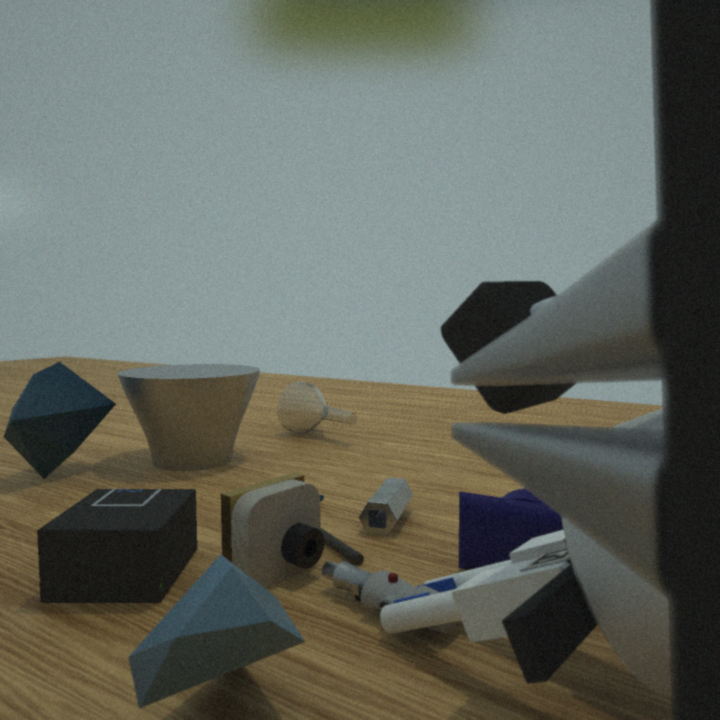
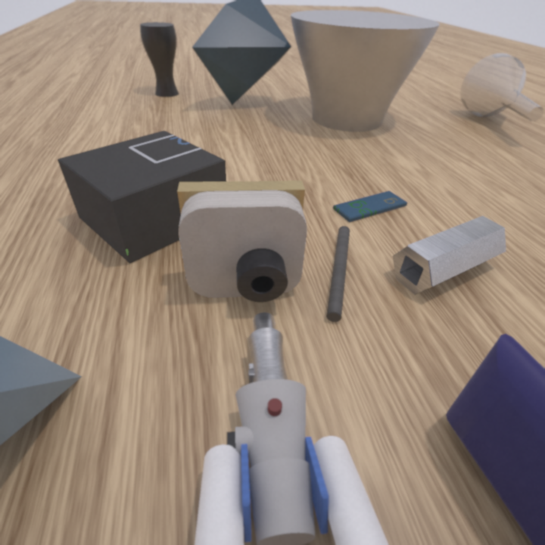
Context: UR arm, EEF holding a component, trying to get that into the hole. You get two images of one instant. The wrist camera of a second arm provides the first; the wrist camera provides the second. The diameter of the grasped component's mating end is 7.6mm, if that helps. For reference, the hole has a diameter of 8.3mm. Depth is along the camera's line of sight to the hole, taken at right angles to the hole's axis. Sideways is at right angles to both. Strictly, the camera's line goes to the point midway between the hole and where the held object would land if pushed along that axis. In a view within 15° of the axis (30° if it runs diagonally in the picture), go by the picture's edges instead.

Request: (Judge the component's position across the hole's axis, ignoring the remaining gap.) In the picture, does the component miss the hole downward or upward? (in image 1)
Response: It misses downward in the picture.

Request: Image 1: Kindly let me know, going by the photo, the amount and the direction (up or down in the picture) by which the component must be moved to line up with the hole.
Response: Up, 6.1 mm

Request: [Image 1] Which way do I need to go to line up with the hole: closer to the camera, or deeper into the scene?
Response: Closer to the camera.

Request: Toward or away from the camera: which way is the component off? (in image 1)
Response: Away from the camera

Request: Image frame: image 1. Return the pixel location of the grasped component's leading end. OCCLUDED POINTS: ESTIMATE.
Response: (327, 569)

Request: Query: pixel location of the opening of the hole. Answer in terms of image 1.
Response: (310, 548)

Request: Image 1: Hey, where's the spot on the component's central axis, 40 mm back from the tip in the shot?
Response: (398, 596)

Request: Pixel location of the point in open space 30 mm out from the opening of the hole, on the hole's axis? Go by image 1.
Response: (361, 566)

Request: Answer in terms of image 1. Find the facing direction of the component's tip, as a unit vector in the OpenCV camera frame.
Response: [-0.76, -0.06, 0.65]

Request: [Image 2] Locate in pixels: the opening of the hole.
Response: (262, 285)

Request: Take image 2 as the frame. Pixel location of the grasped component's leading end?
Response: (263, 319)

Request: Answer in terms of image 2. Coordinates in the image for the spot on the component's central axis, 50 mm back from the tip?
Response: (278, 470)

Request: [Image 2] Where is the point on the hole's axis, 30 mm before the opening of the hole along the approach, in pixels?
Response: (270, 353)

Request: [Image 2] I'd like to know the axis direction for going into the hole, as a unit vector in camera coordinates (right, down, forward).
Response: [-0.09, -0.65, 0.75]

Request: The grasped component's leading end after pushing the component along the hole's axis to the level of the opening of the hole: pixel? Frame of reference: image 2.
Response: (261, 298)

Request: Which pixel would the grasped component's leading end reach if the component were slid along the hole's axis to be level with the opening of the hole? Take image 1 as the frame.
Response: (310, 563)
